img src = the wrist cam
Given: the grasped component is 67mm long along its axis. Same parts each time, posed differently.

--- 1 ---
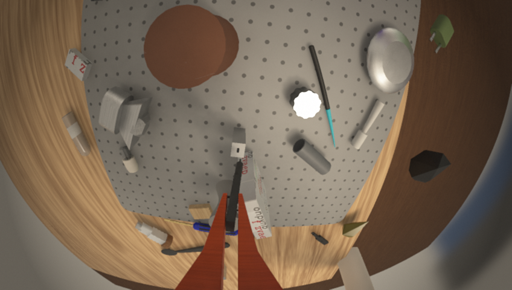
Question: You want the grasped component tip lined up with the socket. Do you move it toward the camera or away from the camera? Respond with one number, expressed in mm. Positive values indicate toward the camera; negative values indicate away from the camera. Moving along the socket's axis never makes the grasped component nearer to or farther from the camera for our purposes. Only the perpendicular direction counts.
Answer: 3.6
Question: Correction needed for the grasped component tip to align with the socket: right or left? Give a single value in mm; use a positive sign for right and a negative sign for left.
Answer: -2.3
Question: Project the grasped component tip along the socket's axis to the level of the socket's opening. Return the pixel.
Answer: [240, 153]
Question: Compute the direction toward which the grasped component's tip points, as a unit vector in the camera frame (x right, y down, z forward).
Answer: [0.02, -0.50, 0.87]

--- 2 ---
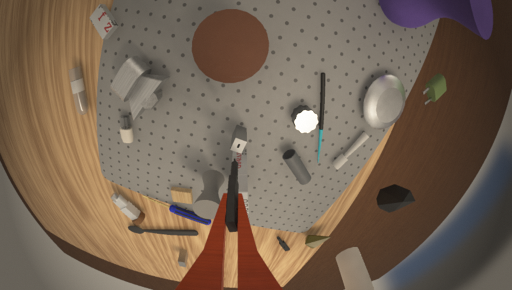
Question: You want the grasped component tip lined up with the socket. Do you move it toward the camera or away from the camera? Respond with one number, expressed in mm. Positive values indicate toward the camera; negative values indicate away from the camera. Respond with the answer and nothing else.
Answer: -2.3
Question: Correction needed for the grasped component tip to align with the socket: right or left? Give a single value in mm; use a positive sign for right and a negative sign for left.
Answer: 2.4
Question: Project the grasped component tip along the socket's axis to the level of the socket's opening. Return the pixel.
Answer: [236, 143]
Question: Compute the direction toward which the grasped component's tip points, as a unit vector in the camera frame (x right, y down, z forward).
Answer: [-0.06, -0.51, 0.86]

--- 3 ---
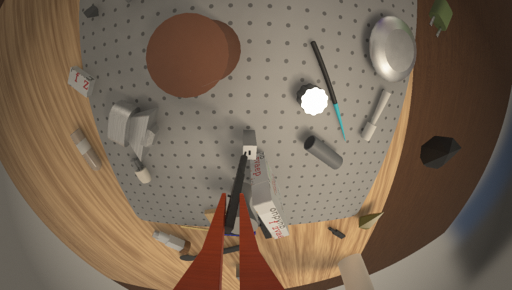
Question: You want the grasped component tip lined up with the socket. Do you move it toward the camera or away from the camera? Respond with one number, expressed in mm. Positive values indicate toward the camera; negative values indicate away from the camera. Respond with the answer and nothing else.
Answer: -7.0
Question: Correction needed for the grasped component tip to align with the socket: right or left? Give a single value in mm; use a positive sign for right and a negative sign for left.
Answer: 3.8
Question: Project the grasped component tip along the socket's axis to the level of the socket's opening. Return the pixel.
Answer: [245, 146]
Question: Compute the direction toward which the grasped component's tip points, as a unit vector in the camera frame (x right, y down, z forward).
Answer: [0.12, -0.66, 0.74]

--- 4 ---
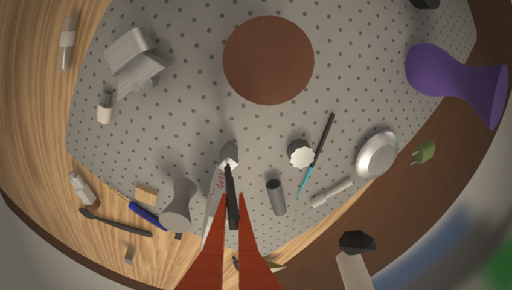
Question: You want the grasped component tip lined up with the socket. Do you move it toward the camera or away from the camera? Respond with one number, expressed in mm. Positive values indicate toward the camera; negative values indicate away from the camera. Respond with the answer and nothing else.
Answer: -2.2
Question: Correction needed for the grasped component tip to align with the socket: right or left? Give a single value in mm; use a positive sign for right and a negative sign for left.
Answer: 0.6
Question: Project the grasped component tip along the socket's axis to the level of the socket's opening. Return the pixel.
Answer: [227, 163]
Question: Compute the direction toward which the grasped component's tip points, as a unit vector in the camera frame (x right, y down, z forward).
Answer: [-0.19, -0.40, 0.90]

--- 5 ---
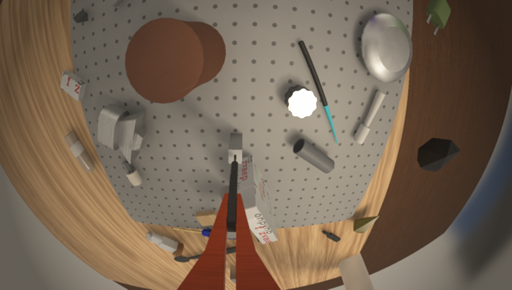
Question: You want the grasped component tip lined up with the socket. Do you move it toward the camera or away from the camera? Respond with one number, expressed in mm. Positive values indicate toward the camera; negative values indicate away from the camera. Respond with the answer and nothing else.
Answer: 0.0
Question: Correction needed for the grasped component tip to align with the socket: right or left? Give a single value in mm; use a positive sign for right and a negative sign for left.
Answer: 0.0
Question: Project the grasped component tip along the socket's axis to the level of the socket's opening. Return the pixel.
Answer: [235, 156]
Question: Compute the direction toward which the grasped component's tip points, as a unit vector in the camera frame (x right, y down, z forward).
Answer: [-0.06, -0.51, 0.86]
